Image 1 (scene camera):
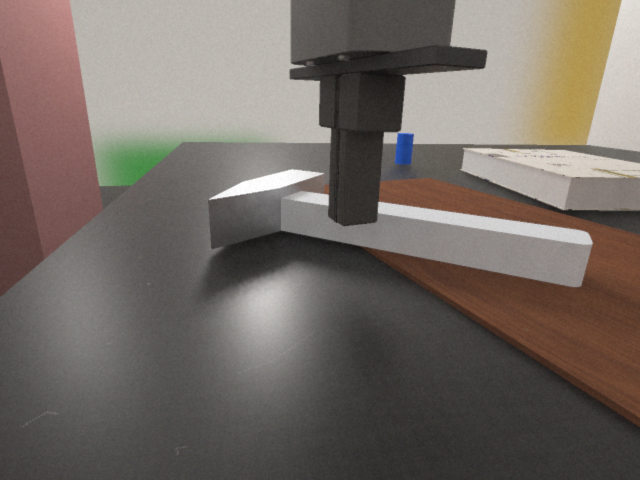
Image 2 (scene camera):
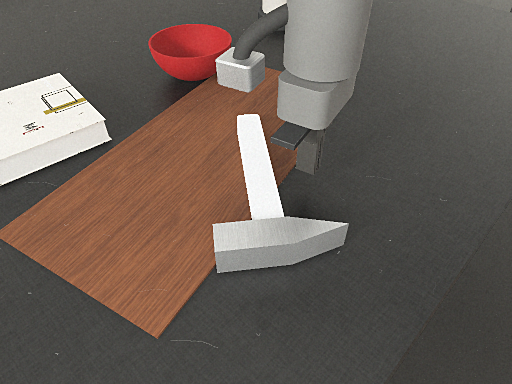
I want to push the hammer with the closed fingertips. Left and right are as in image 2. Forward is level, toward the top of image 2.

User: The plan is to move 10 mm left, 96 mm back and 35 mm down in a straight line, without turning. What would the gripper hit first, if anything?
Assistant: The hammer
